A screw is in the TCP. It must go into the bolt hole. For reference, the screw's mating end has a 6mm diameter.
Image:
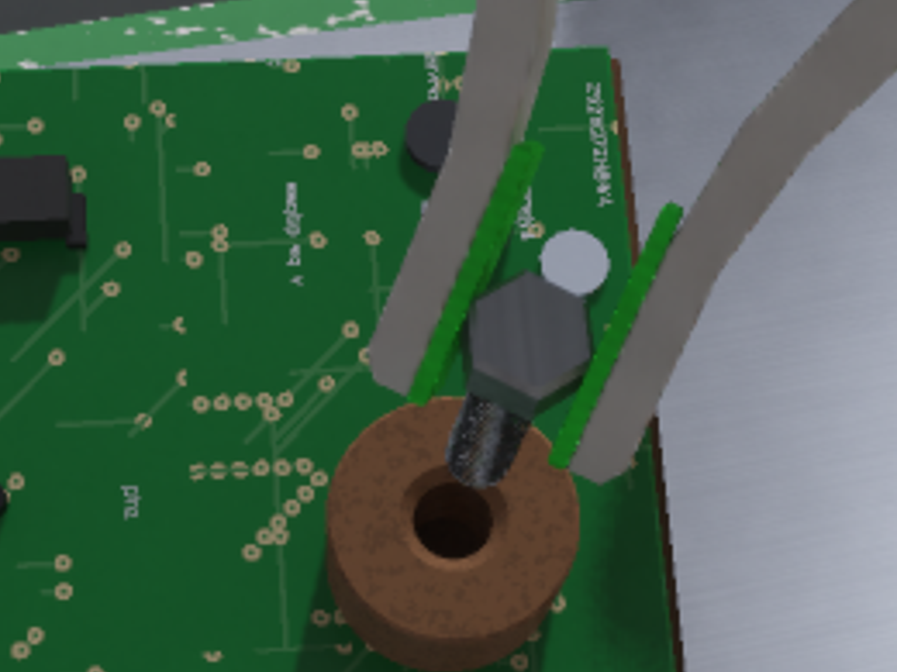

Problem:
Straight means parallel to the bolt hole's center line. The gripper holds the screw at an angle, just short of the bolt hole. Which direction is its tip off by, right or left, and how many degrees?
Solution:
Left, 4 degrees

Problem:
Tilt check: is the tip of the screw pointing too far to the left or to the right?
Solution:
left

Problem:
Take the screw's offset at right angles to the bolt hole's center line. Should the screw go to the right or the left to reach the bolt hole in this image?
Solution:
The left

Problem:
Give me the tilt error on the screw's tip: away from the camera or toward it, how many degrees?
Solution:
Toward the camera, 7°

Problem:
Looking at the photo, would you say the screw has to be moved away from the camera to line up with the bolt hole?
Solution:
No
